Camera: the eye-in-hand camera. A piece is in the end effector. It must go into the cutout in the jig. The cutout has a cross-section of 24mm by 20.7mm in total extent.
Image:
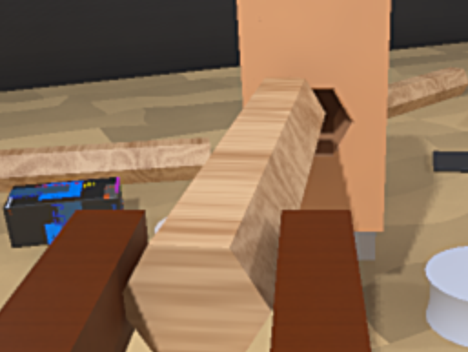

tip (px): (285, 112)
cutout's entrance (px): (314, 123)
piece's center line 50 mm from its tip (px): (260, 166)
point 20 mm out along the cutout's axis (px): (311, 141)
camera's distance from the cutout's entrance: 22.5 cm
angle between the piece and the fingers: 5.3 degrees
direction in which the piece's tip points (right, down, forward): [0.09, -0.44, 0.89]
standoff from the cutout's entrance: 12 mm
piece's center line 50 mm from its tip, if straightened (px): (270, 167)
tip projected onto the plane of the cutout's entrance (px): (288, 102)
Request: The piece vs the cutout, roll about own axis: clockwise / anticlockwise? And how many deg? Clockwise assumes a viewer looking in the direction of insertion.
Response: clockwise, 1.1 degrees
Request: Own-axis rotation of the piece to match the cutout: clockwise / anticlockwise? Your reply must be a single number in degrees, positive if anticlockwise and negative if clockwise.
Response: 1.1
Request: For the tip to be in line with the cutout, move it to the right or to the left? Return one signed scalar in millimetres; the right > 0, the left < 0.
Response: 8
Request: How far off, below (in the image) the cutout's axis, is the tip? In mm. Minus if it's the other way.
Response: -6
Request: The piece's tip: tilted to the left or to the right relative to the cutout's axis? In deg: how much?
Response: right, 2.6 degrees
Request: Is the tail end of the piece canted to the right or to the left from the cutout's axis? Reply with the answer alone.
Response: left
